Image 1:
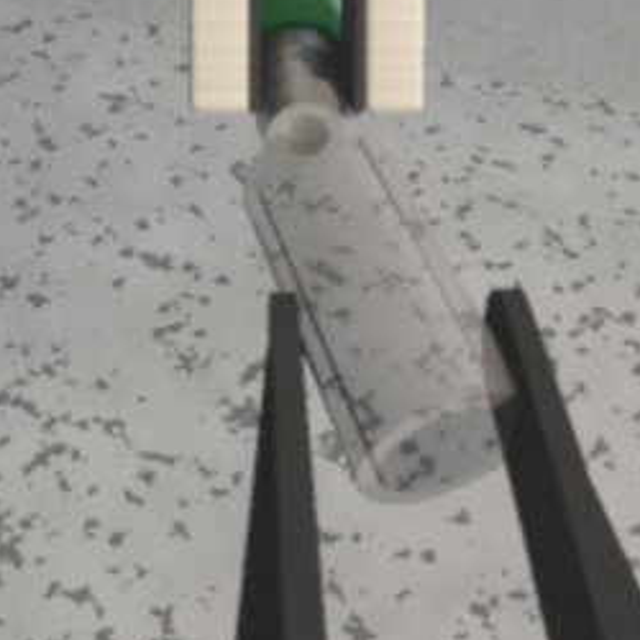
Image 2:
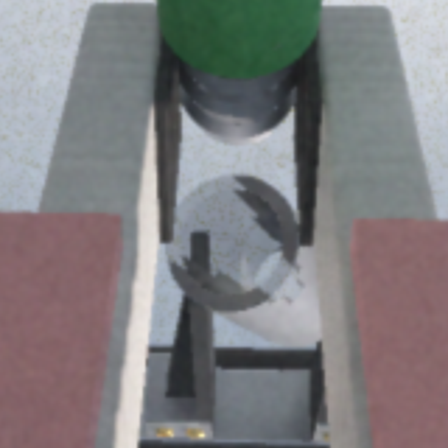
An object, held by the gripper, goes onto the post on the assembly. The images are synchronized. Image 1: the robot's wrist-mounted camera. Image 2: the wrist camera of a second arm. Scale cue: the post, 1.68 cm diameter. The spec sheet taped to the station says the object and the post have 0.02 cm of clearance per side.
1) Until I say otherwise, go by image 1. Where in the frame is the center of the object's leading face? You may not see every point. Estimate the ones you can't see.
(314, 175)
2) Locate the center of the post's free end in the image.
(305, 136)
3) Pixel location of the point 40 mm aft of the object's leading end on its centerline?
(417, 391)
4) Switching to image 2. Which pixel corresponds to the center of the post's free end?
(237, 105)
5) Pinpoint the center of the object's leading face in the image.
(230, 241)
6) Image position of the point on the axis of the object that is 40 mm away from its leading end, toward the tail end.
(283, 282)
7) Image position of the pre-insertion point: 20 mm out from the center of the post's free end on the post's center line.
(236, 165)
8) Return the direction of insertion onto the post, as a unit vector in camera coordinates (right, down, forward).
[-0.03, -0.53, -0.85]
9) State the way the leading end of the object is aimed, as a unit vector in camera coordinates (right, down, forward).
[-0.29, -0.36, -0.89]
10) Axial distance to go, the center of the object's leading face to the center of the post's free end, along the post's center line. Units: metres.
0.0271 m
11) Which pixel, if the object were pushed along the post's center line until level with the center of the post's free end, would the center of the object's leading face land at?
(230, 168)
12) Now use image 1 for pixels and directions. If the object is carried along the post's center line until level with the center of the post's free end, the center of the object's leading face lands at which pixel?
(302, 84)
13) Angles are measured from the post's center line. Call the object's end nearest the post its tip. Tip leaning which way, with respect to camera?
Toward the camera.
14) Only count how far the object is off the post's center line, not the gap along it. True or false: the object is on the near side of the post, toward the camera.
True
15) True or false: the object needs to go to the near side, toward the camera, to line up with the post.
False
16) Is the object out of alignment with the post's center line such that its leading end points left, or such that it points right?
Left
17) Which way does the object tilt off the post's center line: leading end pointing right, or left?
Left
